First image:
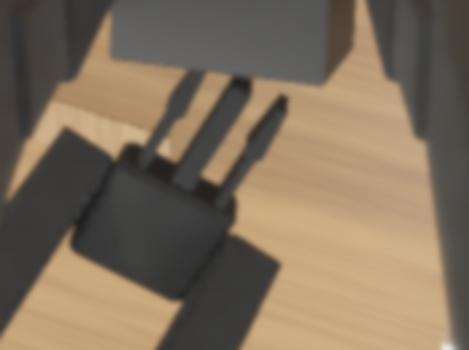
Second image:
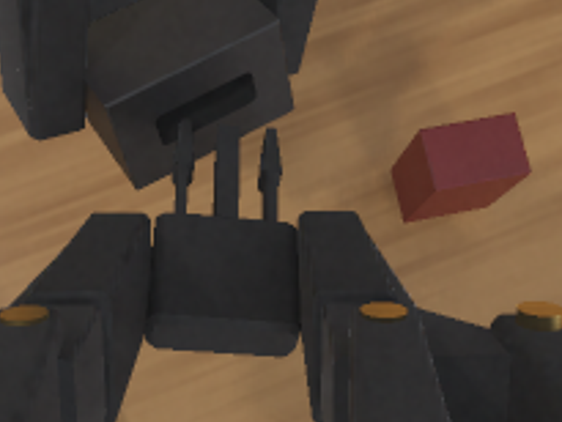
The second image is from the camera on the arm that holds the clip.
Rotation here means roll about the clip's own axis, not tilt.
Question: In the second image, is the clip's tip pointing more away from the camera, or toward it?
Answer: Away
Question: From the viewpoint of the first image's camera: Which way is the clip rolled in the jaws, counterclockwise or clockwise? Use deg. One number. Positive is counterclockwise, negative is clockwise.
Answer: +9
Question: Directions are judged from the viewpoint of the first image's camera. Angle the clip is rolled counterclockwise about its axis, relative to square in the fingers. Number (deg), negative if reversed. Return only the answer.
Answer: +9
